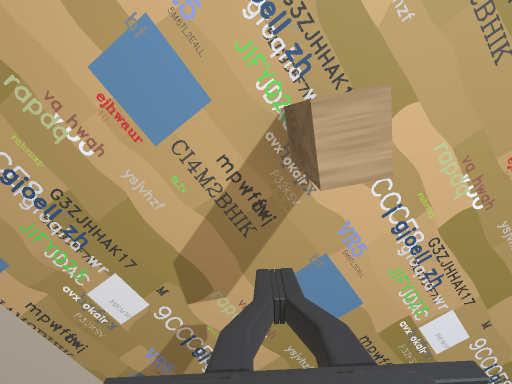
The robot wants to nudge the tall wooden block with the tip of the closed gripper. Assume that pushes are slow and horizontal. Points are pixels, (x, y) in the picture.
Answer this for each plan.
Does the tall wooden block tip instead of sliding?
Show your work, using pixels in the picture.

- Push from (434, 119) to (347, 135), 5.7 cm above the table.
Center of mass: (325, 133)
The push is 5.7 cm up, and the edge of the base is 1.4 cm past the center of mass.
Tipping takes table friction over about 0.2, and most tables have more.
Answer: Yes
